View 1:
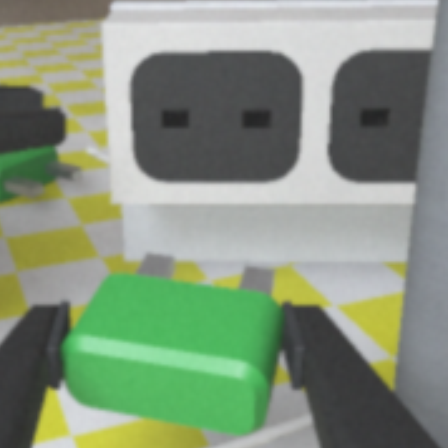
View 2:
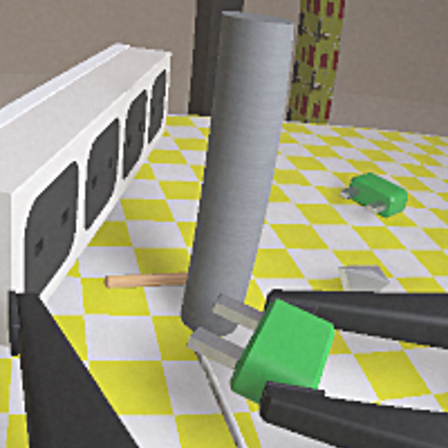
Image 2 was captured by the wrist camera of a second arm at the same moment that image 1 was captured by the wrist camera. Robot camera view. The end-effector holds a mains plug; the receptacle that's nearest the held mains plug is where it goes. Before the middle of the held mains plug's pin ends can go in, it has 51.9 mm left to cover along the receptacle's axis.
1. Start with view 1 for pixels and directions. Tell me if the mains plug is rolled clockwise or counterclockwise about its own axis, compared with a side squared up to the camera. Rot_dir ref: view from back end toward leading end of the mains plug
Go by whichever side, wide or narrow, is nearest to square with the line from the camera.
counterclockwise
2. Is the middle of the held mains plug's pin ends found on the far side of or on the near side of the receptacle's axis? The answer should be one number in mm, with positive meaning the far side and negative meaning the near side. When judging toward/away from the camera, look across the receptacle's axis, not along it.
17.9
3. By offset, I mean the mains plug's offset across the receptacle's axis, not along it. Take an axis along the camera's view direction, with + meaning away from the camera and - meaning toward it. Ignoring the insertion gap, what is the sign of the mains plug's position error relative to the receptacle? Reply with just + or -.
+
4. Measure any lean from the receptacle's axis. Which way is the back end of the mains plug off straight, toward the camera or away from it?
Away from the camera, by 6°.
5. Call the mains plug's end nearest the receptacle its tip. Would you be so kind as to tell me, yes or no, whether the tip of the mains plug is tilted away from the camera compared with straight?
No
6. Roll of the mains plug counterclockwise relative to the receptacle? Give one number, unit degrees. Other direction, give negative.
-1
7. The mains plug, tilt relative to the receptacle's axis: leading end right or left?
right
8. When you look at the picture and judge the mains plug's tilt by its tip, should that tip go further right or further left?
The tip should go further left.
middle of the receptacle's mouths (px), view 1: (216, 119)
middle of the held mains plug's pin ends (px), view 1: (210, 267)
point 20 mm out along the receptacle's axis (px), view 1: (215, 142)
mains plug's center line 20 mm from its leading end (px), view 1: (187, 322)
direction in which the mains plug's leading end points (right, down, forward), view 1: [0.26, -0.48, 0.84]
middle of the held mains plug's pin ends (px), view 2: (204, 318)
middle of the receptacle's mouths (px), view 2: (53, 231)
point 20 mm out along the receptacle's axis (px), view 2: (114, 245)
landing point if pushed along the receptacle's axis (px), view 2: (50, 280)
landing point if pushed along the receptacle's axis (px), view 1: (213, 181)
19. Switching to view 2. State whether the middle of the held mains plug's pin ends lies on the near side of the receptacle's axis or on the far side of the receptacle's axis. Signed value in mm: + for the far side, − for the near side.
9.0
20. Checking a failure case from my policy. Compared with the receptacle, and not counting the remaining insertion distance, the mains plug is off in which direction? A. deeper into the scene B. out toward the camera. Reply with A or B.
A
